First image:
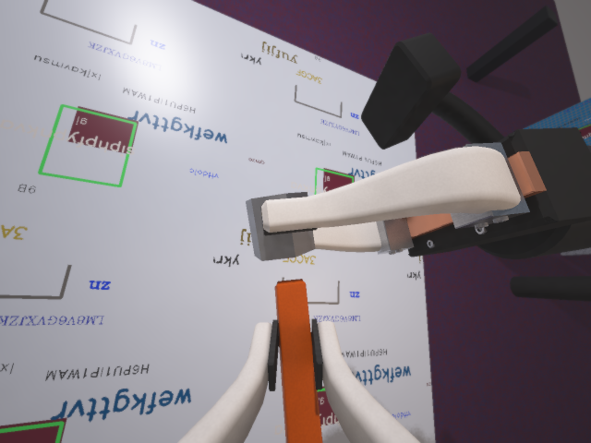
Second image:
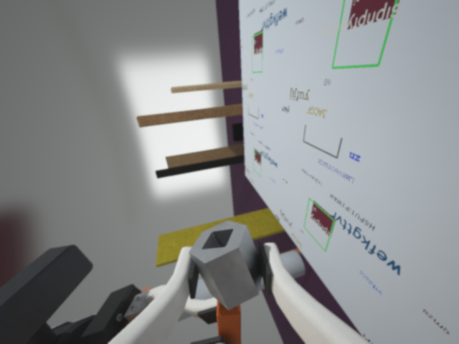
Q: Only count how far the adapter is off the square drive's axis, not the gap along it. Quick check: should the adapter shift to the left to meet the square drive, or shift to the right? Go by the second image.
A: It should shift to the left.
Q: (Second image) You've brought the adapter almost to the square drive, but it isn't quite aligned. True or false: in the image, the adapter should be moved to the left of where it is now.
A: True
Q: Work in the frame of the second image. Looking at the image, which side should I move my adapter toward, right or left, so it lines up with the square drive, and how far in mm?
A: Left, 5.2 mm
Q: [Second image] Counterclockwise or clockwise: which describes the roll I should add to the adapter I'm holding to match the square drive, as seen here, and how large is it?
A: Counterclockwise, 19°.
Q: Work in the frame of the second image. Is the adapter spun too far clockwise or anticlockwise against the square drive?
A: clockwise
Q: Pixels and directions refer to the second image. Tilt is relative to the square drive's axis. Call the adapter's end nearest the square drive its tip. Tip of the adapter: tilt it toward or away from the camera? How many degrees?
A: Away, 6°
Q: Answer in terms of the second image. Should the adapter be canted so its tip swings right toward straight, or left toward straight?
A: Left
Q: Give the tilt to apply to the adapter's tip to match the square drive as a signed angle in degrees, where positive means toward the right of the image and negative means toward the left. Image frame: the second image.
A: -19°
